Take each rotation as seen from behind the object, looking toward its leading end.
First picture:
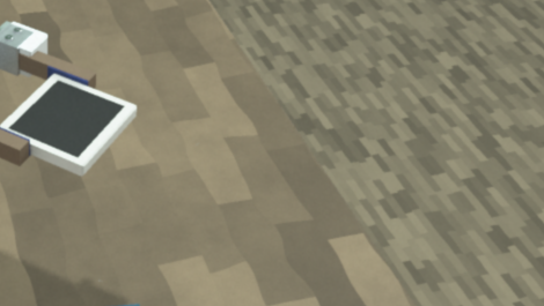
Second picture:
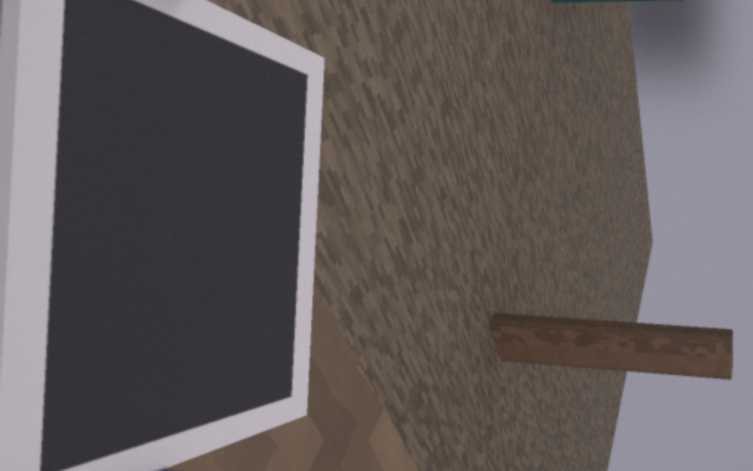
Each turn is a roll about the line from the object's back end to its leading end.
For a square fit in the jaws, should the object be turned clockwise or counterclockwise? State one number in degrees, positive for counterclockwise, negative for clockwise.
0
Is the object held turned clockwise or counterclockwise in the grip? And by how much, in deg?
0°
